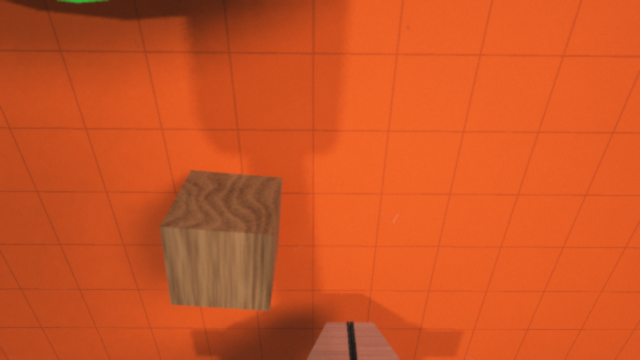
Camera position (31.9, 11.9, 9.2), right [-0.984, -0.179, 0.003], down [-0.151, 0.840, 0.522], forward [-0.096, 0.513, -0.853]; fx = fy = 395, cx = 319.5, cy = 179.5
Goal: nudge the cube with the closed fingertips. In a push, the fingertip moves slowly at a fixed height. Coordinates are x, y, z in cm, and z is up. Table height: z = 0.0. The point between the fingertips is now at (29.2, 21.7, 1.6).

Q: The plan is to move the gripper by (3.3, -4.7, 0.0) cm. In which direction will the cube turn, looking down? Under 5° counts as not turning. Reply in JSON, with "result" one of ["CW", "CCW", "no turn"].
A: {"result": "CCW"}

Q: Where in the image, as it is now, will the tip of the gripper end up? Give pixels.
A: (253, 193)
